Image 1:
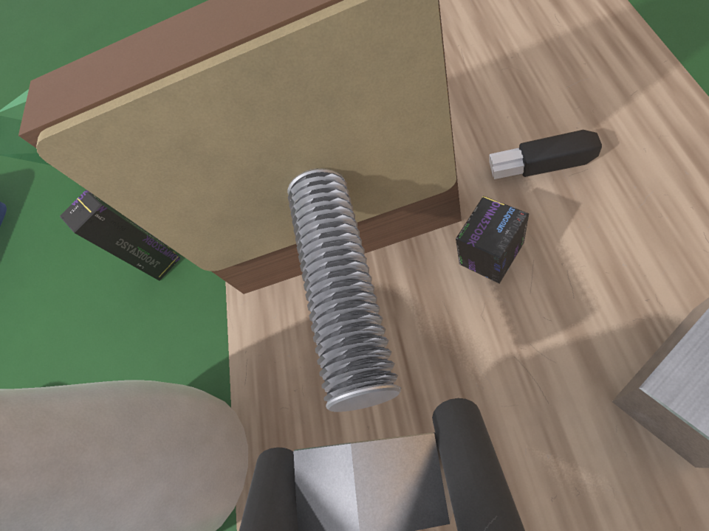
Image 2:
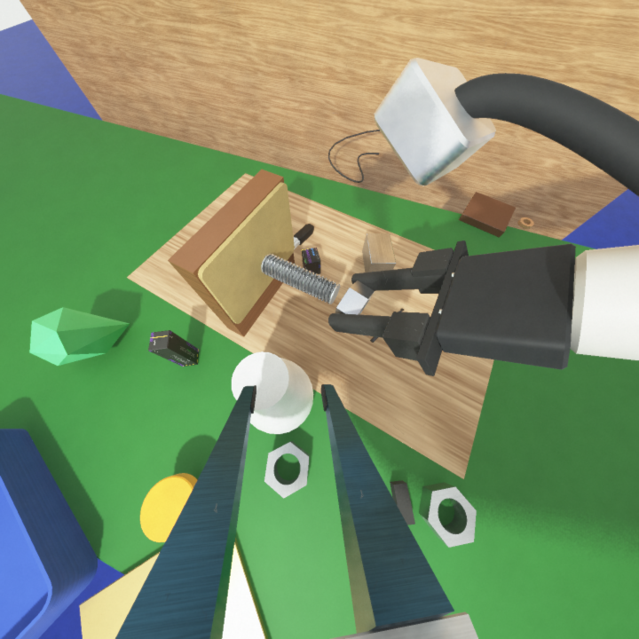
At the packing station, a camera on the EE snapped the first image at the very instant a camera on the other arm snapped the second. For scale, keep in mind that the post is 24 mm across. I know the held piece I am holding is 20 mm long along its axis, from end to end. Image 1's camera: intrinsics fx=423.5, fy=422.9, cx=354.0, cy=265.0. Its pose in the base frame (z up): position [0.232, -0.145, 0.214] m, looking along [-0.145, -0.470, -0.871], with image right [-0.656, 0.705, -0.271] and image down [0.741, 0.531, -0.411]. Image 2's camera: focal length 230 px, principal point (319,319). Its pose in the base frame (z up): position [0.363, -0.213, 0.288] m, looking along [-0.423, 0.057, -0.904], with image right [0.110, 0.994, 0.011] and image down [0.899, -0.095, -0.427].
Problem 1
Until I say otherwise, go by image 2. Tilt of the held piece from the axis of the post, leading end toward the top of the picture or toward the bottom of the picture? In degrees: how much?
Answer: up, 8.1°
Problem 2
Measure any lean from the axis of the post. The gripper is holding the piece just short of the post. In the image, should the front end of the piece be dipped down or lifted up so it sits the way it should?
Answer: down
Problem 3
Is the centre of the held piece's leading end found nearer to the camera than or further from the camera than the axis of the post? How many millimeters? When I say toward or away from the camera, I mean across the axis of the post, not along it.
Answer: nearer, 1 mm
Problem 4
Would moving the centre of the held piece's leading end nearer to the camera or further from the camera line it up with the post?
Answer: further
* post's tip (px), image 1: (364,401)
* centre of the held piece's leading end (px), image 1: (370,440)
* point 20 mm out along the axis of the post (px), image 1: (380,473)
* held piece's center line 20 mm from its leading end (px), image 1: (380,520)
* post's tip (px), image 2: (335,294)
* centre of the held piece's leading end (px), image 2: (345,298)
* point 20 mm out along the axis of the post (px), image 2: (353,302)
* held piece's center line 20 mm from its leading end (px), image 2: (361,309)
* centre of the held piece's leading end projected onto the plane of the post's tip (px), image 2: (335,294)
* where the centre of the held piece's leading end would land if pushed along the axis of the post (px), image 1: (362,401)
